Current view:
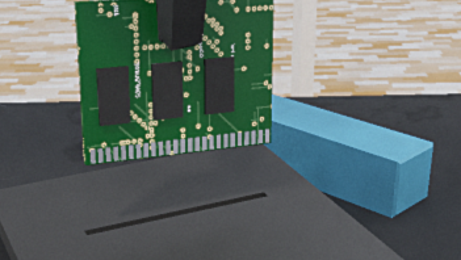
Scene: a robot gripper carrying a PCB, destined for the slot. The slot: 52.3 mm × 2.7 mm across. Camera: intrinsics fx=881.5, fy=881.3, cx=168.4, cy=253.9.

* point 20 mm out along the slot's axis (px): (175, 144)
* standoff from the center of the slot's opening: 17.3 mm
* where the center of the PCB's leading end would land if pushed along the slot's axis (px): (182, 212)
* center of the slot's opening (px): (178, 212)
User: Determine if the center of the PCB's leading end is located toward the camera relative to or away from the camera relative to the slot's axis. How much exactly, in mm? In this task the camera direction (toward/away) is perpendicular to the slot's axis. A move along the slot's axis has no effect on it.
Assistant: away, 0.4 mm
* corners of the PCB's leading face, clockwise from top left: (86, 163), (266, 142), (269, 143), (88, 165)
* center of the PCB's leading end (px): (180, 153)
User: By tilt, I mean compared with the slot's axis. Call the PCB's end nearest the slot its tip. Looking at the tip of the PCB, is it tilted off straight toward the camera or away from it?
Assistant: Toward
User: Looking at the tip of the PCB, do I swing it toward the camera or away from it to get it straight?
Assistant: Away
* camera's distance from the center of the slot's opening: 23.9 cm
